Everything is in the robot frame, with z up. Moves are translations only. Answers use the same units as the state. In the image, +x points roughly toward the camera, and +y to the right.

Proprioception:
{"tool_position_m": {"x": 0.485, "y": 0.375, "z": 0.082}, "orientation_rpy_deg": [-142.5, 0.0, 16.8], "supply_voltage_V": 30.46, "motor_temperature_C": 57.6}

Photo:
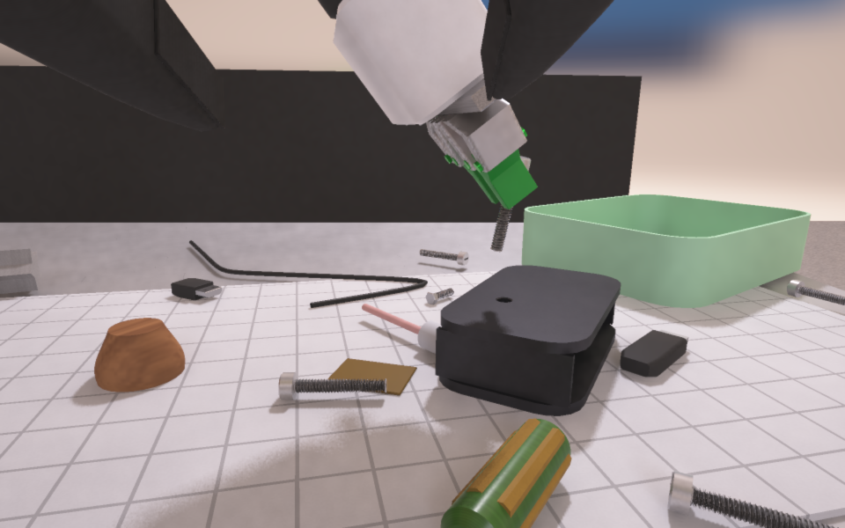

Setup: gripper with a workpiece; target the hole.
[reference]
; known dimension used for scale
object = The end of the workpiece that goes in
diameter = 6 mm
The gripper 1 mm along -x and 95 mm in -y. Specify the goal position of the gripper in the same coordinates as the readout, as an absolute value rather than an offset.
{"x": 0.484, "y": 0.280, "z": 0.082}
